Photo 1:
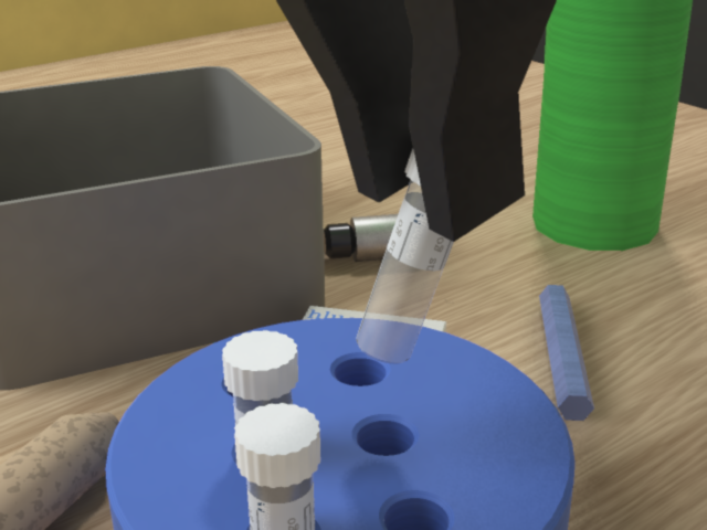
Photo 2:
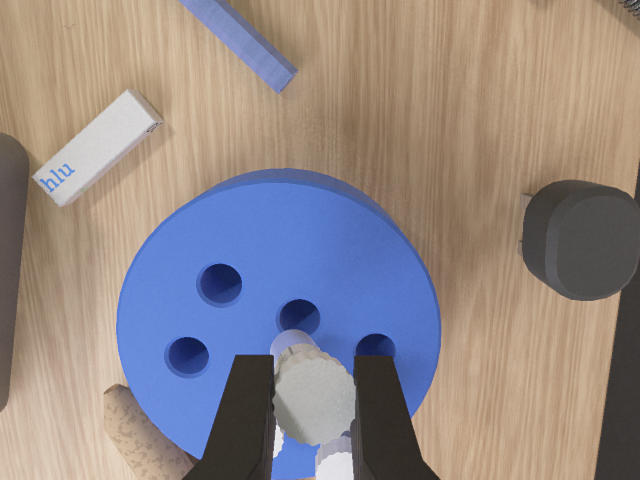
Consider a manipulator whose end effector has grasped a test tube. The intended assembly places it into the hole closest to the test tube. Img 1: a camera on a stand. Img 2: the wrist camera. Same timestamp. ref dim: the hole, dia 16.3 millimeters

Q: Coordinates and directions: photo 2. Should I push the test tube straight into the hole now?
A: Not yet. Tilt the test tube's back end 6° left and 16° away from the camera, pivoting on its tip. Shift the test tube 1.4 mm right. Then guide it straight in.
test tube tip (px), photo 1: (382,349)
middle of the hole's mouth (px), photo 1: (385,434)
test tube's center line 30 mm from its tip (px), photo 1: (417,251)
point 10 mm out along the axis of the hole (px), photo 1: (385,405)
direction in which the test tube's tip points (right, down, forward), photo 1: [-0.29, 0.87, 0.40]
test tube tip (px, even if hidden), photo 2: (292,351)
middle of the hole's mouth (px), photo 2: (299,319)
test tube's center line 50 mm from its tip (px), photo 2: (311,391)
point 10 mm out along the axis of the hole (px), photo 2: (298,330)
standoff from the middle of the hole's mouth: 27.6 mm
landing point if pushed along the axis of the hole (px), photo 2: (296,320)
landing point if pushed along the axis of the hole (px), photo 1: (381,431)
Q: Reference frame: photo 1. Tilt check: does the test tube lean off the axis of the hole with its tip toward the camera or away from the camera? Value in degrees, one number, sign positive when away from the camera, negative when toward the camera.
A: -4
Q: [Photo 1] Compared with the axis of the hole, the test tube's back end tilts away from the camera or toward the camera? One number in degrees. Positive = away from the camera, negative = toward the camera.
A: 4
